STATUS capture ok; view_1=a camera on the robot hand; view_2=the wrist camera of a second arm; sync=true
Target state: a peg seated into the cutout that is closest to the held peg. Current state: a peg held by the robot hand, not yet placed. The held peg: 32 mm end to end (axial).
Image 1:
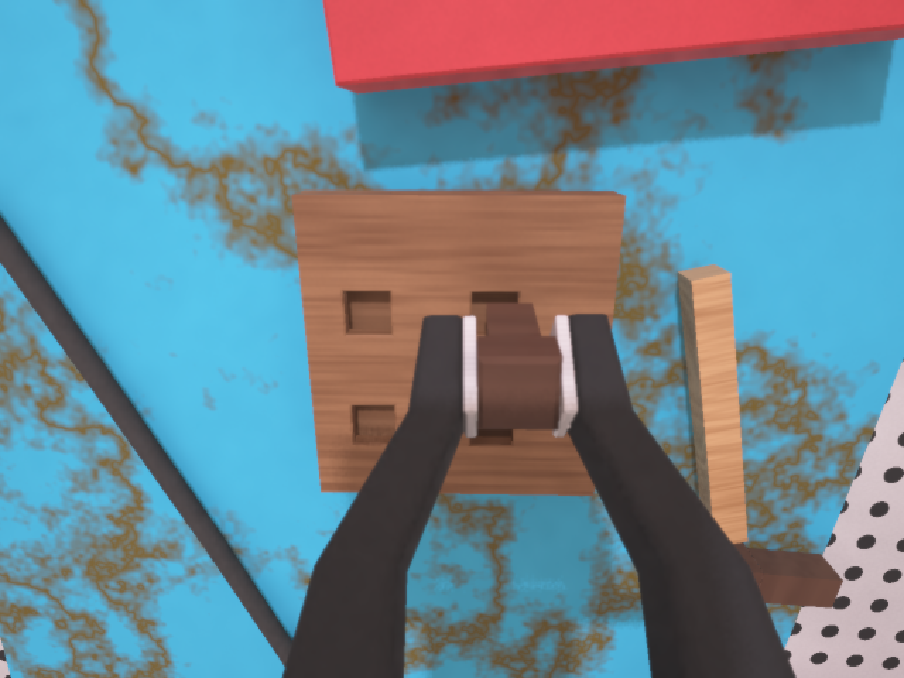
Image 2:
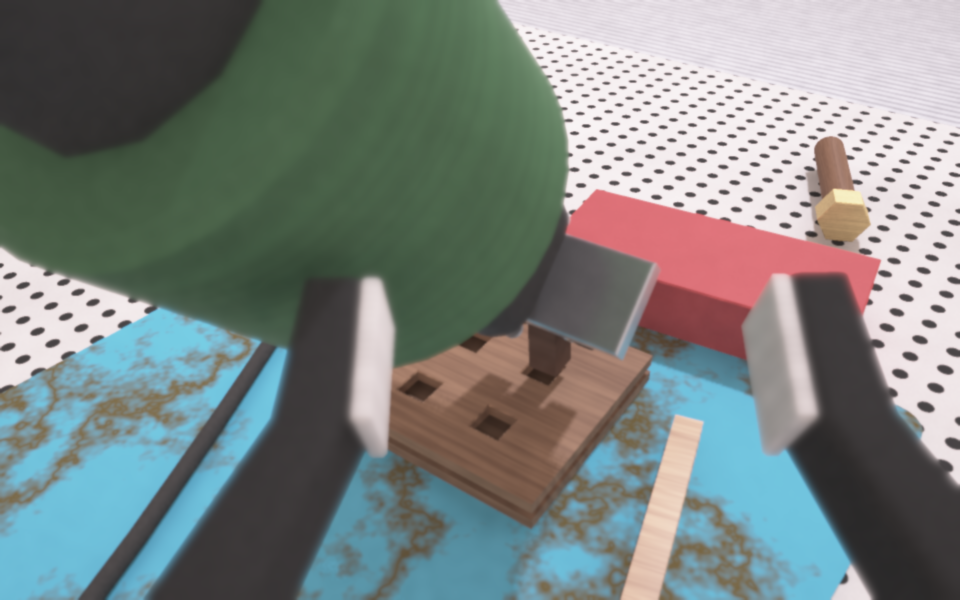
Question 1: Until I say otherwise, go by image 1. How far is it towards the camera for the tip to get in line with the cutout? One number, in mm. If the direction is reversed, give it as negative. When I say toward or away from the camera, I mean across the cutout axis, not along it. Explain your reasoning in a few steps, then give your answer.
Image 1: tip at x=509, y=324, cutout at x=494, y=314
Image 2: tip at x=550, y=362, cutout at x=543, y=369
Let g be the gap along the axis, d the offset away from image 1's camera, and s the offset to the right in image 1
s ≈ 2.7 mm
In image 1 it looks 2.5 mm out along the axis: 0.32 g + 0.95 d - 0.03 s = 2.5
In image 2 it looks 2.3 mm out along the axis: 0.74 g - 0.63 d - 0.21 s = 2.3
Solving: g = 4.8 mm, d = 1.1 mm
Answer: 1.1
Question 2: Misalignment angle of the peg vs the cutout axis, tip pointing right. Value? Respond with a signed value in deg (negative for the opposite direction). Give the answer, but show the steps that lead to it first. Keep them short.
Tip at x=509, y=324
30 mm back along its center line: x=518, y=390
If it were straight, that would be at x=522, y=385
The difference has a component of 5.8 px left
At about 6.12 px/mm, that's 5.8 / 6.12 = 0.9 mm
Its tail end leans asin(0.9 / 30) = 2° that way, so its tip points right
Answer: 2
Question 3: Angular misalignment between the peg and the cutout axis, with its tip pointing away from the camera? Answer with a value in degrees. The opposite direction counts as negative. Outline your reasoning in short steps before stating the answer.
Tip at x=509, y=324
30 mm back along its center line: x=518, y=390
If it were straight, that would be at x=522, y=385
The difference has a component of 4.6 px away from the camera
At about 5.48 px/mm, that's 4.6 / 5.48 = 0.8 mm
Its tail end leans asin(0.8 / 30) = 2° that way, so its tip points towards the camera
Answer: -2
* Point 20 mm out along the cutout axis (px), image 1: x=500, y=348
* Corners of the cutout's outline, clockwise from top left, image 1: x=471, y=292, x=519, y=292, x=517, y=336, x=471, y=336
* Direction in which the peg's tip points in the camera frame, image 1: [0.05, -0.38, 0.92]
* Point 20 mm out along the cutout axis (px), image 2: x=544, y=321
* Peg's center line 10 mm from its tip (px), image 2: x=549, y=339
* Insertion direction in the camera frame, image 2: [0.03, 0.80, 0.60]
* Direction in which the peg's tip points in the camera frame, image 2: [0.06, 0.79, 0.61]
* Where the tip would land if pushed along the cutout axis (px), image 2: x=549, y=373
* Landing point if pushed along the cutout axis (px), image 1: x=507, y=317
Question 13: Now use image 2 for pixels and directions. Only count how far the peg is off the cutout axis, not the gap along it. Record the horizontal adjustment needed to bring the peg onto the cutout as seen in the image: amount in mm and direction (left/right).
2.2 mm left
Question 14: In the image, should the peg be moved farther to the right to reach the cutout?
No
